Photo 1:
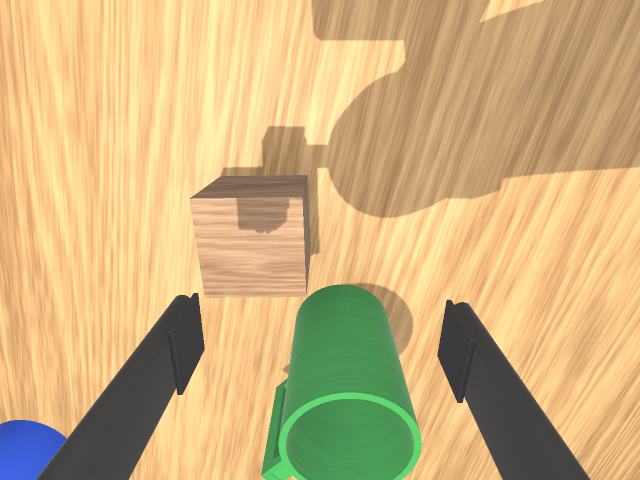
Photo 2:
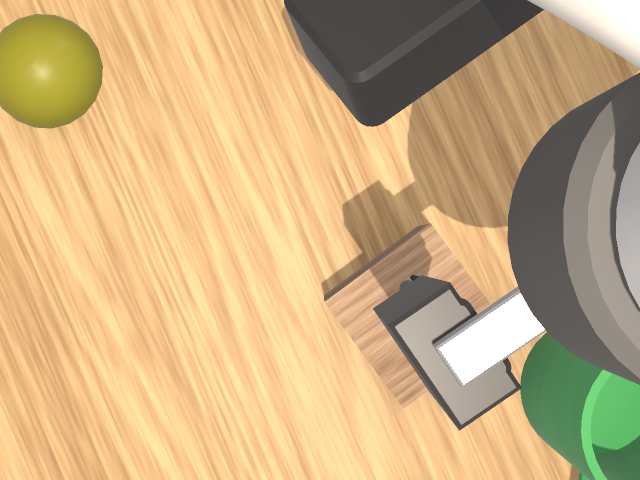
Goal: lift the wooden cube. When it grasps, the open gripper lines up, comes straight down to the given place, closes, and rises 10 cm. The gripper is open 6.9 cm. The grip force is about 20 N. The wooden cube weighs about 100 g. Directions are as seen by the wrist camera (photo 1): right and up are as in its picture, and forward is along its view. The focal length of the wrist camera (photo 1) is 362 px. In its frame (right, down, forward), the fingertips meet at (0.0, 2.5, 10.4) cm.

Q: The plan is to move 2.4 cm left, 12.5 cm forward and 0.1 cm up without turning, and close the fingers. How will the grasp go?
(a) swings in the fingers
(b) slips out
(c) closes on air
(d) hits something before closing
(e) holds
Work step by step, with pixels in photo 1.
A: Open fingertips: (229, 276) and (337, 279)
Their height above the table: 2.0 cm
Way in: a finger hits the wooden cube at (211, 290).
Answer: d

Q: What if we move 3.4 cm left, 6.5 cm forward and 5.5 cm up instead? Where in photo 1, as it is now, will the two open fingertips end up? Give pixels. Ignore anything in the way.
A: (174, 173) and (321, 177)

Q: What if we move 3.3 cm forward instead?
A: (230, 302) and (412, 307)

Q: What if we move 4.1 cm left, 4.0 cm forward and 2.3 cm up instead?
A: (132, 240) and (304, 244)

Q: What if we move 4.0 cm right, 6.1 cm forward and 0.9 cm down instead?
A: (331, 311) and (483, 315)
